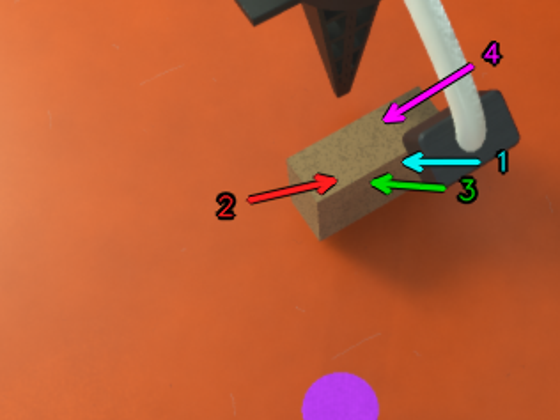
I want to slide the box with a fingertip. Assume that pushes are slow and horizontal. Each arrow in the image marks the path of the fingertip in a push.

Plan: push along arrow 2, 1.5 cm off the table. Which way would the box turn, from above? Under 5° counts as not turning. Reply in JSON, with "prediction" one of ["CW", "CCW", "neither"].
{"prediction": "neither"}
